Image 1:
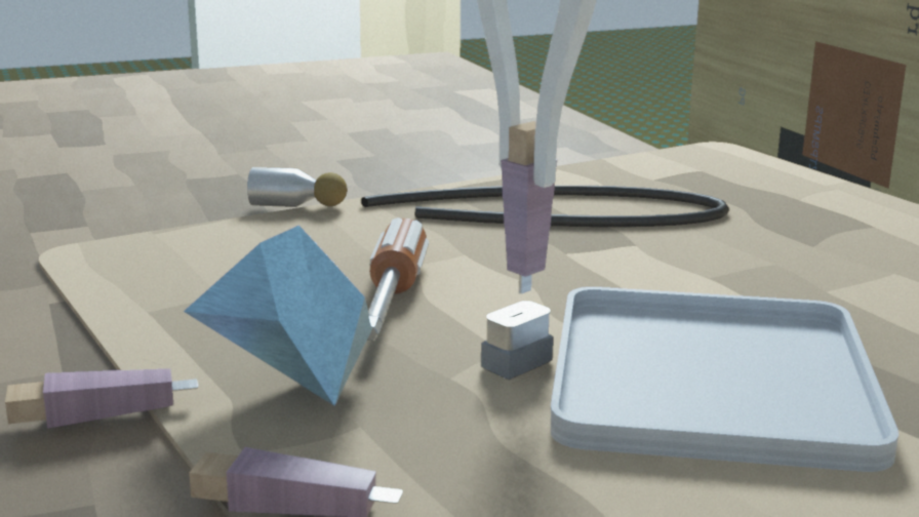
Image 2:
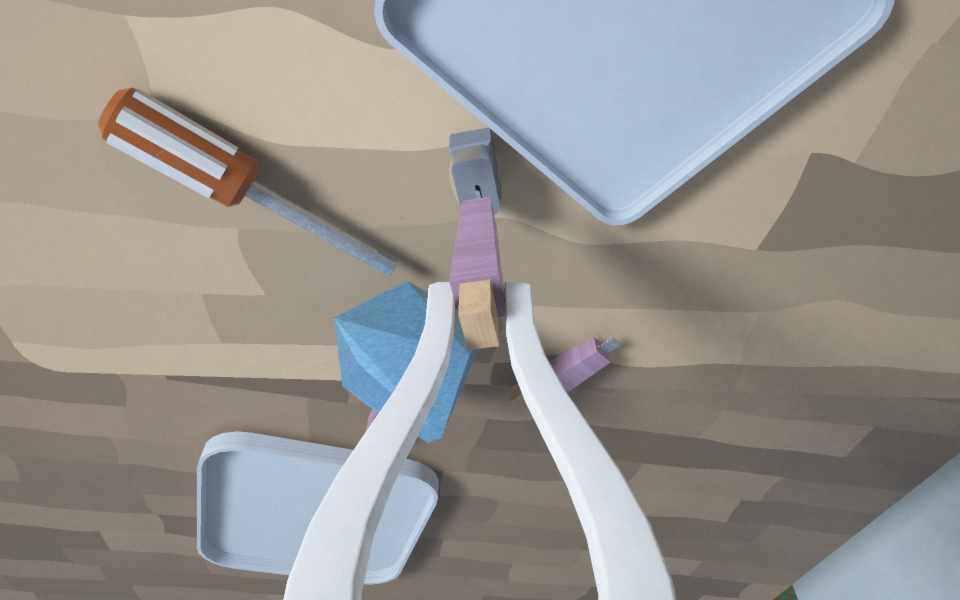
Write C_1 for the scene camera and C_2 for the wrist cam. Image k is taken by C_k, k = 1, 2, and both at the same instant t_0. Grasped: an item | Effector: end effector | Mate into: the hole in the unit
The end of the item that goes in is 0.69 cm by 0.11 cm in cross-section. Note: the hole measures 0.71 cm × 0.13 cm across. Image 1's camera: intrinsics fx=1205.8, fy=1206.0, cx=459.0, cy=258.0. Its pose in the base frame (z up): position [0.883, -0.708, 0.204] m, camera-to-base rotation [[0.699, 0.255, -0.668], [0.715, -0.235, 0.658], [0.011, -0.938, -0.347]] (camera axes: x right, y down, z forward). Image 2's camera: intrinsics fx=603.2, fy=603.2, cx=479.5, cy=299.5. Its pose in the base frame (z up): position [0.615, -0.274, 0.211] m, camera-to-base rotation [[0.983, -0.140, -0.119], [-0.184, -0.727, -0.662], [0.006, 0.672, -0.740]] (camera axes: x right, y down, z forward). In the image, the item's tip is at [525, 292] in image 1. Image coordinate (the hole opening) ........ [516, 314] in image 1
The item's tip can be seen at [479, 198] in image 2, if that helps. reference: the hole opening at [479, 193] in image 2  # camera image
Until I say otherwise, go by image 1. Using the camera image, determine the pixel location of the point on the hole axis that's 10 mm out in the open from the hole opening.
[517, 290]

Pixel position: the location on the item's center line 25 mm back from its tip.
[527, 230]

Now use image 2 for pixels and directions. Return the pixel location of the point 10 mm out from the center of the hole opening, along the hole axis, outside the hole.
[479, 209]

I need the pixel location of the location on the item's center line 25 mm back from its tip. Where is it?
[479, 241]

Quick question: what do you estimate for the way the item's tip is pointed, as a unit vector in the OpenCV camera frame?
[0.00, -0.67, 0.74]

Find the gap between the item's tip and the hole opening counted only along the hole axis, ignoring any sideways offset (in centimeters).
0.88

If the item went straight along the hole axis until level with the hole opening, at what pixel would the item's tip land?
[479, 184]

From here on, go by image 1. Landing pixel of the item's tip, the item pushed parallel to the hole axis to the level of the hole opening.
[524, 313]

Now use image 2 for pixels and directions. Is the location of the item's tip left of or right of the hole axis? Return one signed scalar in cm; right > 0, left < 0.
0.01

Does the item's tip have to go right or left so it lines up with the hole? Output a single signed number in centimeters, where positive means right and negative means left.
-0.01

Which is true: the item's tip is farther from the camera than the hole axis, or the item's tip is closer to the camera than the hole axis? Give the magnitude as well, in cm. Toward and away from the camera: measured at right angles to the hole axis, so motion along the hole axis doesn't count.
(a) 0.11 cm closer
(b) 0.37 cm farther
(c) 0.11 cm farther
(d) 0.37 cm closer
d
